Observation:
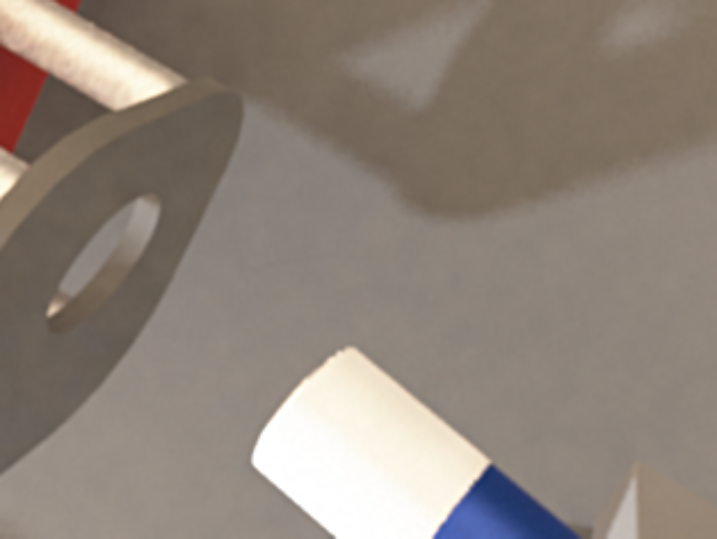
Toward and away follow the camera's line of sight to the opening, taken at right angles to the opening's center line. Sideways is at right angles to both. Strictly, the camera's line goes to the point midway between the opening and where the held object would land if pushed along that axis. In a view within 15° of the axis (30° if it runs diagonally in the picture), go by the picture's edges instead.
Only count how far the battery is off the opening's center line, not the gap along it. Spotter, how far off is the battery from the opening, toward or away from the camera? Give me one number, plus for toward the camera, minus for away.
-2.1 mm

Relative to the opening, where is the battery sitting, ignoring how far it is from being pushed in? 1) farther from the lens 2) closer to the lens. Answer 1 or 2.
1

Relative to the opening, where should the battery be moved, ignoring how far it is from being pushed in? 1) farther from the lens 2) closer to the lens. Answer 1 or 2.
2

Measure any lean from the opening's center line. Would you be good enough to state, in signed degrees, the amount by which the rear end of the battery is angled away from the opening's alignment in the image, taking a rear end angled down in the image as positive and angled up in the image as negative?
+8°

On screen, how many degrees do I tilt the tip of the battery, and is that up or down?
8°, down

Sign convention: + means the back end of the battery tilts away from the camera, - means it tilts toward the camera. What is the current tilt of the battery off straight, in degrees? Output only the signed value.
-4

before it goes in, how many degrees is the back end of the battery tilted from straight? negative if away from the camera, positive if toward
+4°

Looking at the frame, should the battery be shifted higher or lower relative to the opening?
Higher

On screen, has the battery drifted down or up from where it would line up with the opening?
Down
